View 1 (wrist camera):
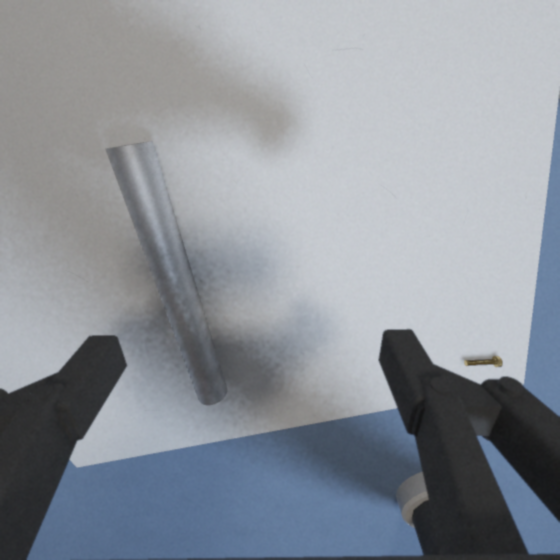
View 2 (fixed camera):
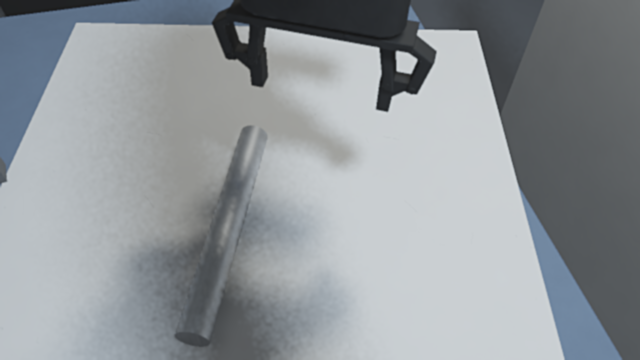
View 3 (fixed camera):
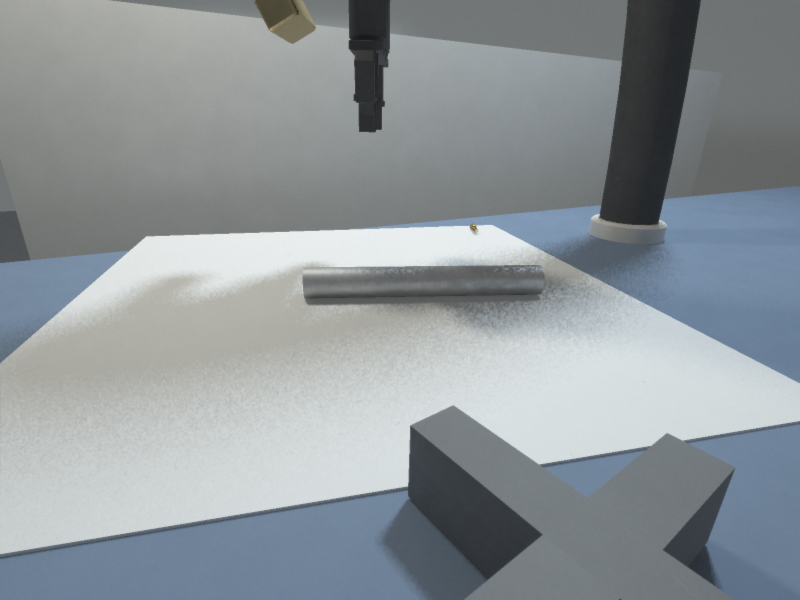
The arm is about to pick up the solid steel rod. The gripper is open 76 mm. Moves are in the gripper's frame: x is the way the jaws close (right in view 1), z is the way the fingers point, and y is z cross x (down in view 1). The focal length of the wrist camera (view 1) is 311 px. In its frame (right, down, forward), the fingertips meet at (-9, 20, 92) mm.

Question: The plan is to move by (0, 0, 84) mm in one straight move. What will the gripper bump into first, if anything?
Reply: Nothing
